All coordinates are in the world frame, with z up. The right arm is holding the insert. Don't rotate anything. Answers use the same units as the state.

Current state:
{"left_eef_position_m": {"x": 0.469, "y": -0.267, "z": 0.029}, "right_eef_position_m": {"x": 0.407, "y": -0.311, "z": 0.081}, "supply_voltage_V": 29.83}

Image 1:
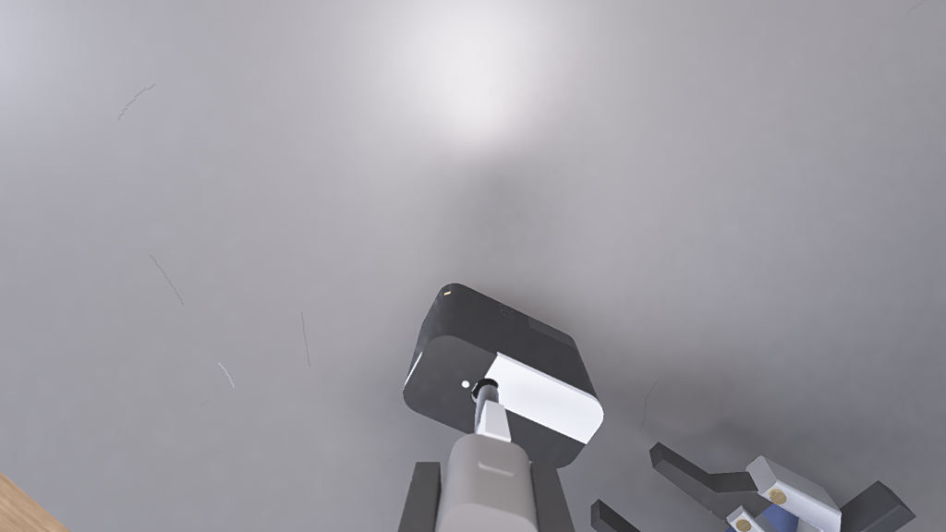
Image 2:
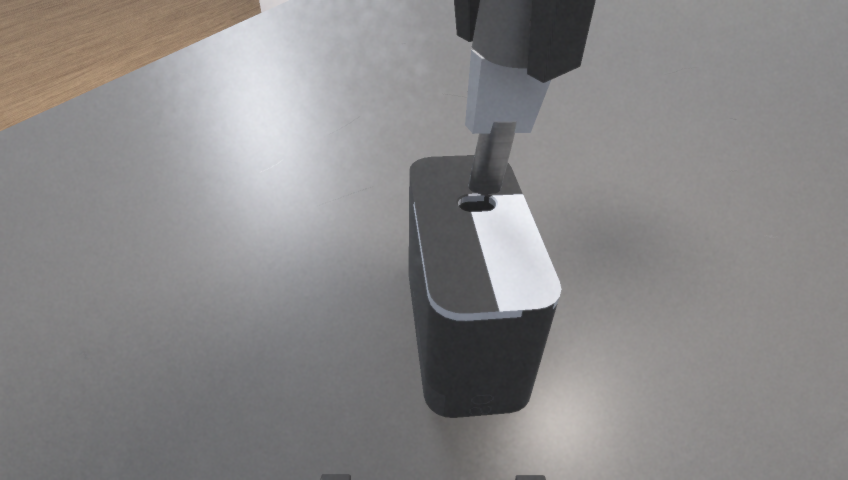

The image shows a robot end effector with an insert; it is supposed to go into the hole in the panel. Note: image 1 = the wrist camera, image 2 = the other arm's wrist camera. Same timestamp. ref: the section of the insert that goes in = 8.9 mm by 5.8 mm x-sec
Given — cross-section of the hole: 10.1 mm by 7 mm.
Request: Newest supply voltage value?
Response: 29.83 V
